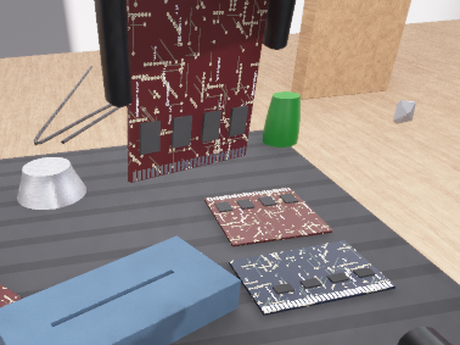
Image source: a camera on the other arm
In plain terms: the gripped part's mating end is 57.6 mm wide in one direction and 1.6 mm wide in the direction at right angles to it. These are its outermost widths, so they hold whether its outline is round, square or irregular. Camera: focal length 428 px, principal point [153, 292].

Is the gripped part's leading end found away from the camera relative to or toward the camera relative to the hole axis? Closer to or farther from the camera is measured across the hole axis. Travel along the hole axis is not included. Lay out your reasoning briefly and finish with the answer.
Bottom at [191, 167], hole at [116, 296]
Gap along the axis ≈ 44.1 mm
Pushed straight in, it lands at [190, 259]
Its miss has a component of 32.6 px away from the camera
Scale that way ≈ 1.37 px/mm
Offset = 32.6 / 1.37 = 23.8 mm
=> Away

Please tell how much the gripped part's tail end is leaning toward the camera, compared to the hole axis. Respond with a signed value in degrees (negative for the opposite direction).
-2

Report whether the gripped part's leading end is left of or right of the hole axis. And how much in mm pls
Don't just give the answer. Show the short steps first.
Bottom at [191, 167], hole at [116, 296]
Gap along the axis ≈ 44.1 mm
Pushed straight in, it lands at [190, 259]
Its miss has a component of 75.7 px right
Scale that way ≈ 2.27 px/mm
Offset = 75.7 / 2.27 = 33.3 mm
=> Right, 33.3 mm

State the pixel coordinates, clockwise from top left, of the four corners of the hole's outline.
[50, 323], [170, 269], [174, 272], [53, 326]

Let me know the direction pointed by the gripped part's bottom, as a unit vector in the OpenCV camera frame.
[-0.02, 0.80, 0.60]

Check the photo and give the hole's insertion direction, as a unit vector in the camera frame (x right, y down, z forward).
[0.05, 0.78, 0.63]

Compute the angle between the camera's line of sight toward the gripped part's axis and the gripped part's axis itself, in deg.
70 degrees

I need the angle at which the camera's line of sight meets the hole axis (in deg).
51 degrees
